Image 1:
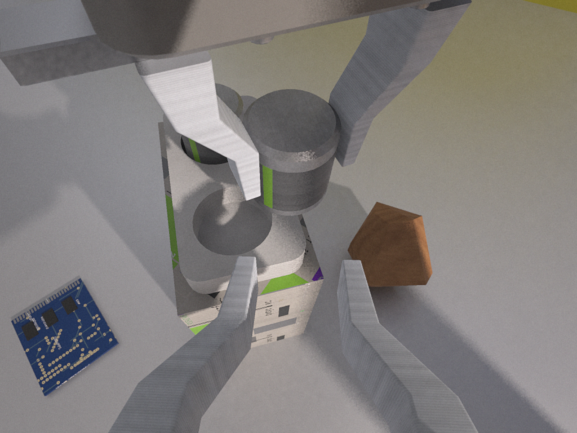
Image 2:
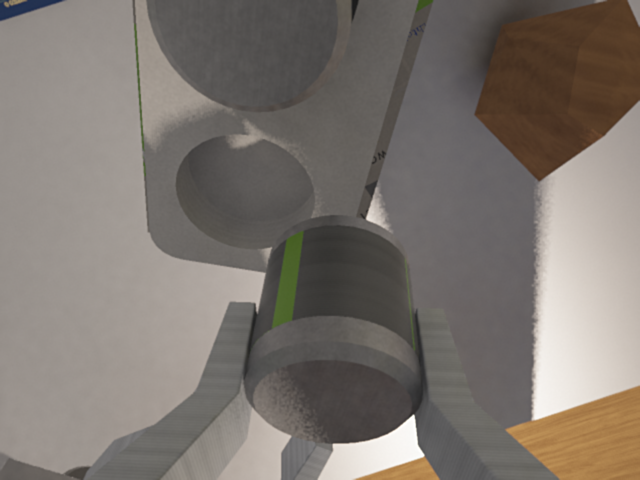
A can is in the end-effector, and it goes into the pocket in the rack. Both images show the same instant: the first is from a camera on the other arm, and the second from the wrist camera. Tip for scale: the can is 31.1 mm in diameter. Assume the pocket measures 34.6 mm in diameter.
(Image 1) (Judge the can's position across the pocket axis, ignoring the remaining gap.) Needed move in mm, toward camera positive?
3.8 mm
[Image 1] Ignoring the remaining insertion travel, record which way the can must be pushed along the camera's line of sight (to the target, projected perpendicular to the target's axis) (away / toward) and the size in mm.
Toward, 3.8 mm
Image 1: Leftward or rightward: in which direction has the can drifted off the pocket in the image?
Rightward
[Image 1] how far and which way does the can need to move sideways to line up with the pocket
23.7 mm left
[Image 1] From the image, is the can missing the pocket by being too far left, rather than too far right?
No
